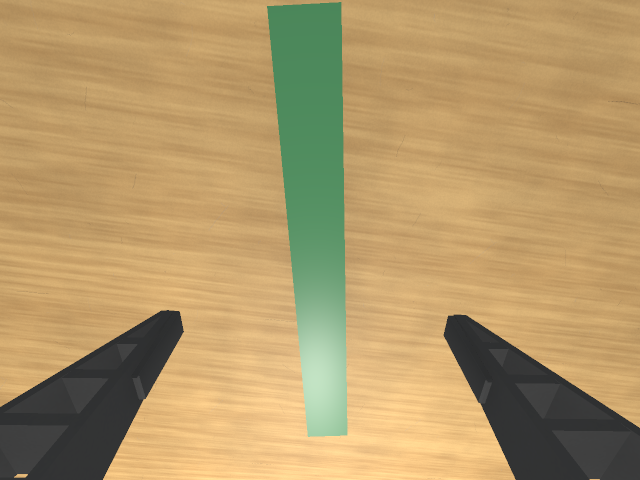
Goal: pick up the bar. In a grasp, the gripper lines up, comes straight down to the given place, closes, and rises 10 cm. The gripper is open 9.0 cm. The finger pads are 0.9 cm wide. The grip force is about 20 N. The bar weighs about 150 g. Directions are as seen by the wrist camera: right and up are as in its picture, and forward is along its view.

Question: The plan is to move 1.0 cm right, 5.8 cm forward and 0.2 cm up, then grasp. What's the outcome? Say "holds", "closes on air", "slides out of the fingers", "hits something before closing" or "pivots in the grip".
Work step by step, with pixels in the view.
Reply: Open fingertips: (248, 288) and (419, 291)
Their height above the table: 2.7 cm
Way in: clear.
Between the pads: nothing. They close 0.3 cm short of it.
Answer: closes on air

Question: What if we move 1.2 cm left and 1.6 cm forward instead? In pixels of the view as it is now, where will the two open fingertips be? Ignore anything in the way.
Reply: (169, 310) and (399, 314)

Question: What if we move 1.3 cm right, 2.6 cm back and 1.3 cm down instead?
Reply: (190, 396) and (534, 400)
